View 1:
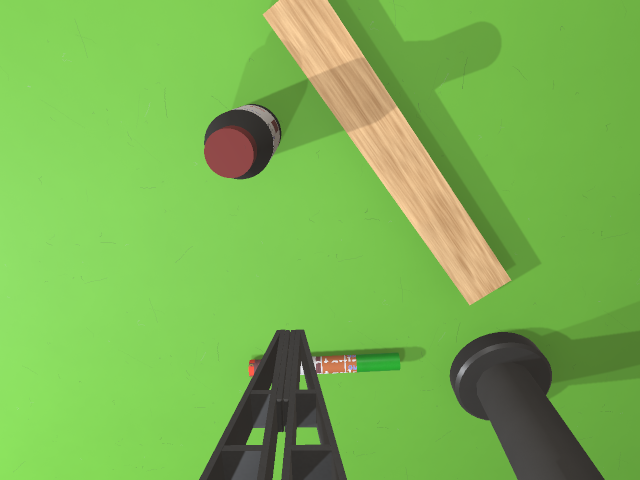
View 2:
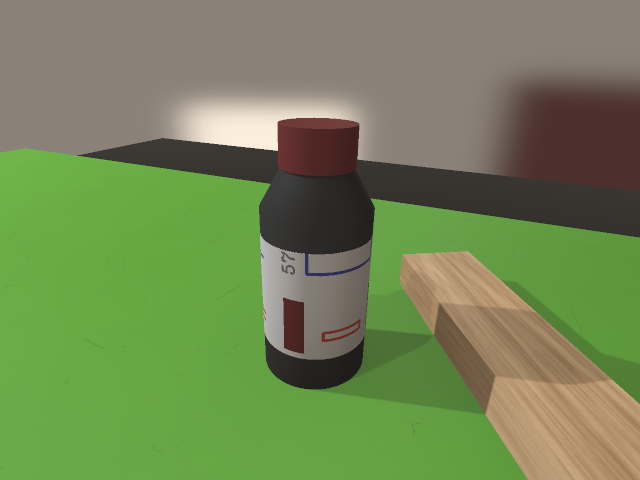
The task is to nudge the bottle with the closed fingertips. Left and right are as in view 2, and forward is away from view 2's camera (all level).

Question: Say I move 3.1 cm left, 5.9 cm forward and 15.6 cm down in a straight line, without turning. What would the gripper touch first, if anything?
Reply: The bottle
